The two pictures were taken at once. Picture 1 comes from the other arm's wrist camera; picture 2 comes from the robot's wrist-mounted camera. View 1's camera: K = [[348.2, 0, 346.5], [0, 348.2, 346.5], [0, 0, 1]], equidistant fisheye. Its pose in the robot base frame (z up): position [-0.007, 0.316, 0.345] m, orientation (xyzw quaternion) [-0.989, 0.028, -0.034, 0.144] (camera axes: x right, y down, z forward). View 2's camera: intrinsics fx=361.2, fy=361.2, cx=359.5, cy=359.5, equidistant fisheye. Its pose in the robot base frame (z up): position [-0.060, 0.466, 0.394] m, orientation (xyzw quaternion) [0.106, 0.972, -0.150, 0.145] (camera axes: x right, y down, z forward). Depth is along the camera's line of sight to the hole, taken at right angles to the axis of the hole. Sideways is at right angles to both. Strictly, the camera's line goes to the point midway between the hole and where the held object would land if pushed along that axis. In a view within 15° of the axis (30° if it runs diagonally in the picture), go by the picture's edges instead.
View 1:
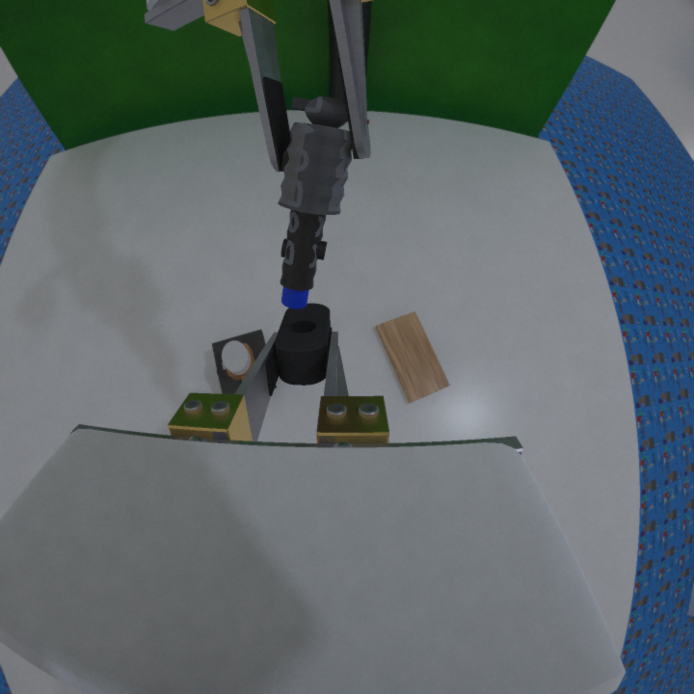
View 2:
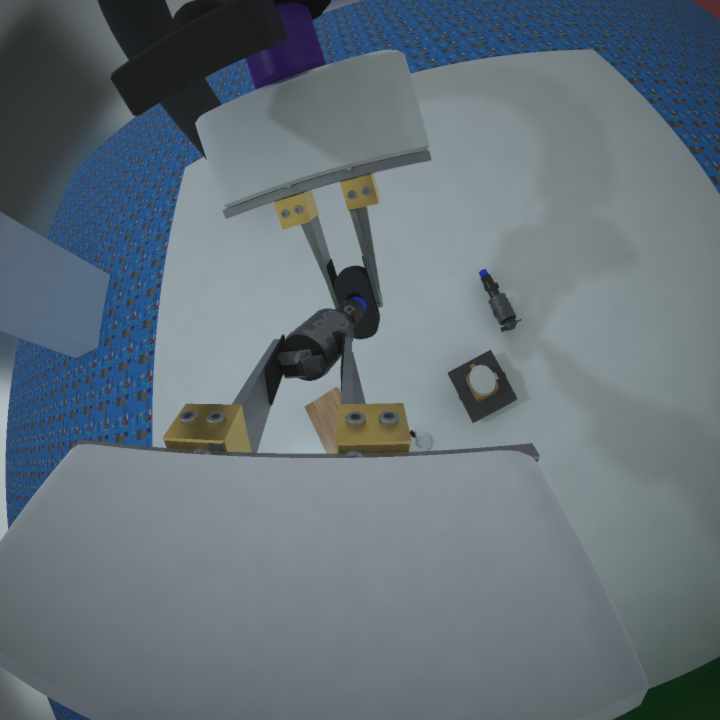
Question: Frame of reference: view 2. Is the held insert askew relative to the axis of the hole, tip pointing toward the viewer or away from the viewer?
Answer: Toward

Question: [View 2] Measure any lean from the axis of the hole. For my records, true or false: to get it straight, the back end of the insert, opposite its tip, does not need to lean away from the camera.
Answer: True

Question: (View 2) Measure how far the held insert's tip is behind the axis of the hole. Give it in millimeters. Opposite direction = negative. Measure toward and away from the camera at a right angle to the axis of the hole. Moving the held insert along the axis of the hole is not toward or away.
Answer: -2.2

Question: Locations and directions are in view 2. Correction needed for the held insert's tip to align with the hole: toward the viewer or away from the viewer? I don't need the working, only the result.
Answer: Away

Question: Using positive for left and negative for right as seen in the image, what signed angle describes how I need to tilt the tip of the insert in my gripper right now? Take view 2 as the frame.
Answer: 10°

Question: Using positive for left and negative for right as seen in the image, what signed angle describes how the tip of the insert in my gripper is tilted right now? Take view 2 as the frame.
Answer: -10°
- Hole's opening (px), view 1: (303, 326)
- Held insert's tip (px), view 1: (293, 303)
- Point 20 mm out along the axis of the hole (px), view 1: (300, 280)
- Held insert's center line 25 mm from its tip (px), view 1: (303, 243)
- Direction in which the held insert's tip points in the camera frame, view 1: [-0.20, 0.83, 0.52]
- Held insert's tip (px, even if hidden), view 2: (357, 305)
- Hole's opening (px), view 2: (355, 301)
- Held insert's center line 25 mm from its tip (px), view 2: (341, 320)
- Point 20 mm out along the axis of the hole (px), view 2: (350, 312)
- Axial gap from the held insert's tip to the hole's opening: 10.7 mm
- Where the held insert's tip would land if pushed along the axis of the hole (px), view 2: (360, 299)
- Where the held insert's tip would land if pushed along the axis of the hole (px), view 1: (295, 327)
